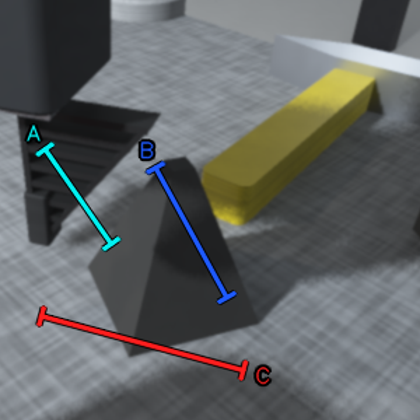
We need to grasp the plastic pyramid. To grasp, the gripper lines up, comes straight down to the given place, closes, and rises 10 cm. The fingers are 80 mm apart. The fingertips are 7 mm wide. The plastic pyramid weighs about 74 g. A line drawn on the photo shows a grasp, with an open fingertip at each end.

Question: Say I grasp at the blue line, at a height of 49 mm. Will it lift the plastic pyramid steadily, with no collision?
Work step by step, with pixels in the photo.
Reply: Open fingertips: (155, 167) and (226, 297)
Way in: clear.
The fingers overlap it by 16 mm from their tips.
Width at the pads: 21 mm
Once gripped, the pads press on it about 20° from head-on.
Weight: about 74 g
Center of mass: (171, 259), 1 mm horizontally from the middle of where it's gripped
The pads can hold that.
Answer: Yes
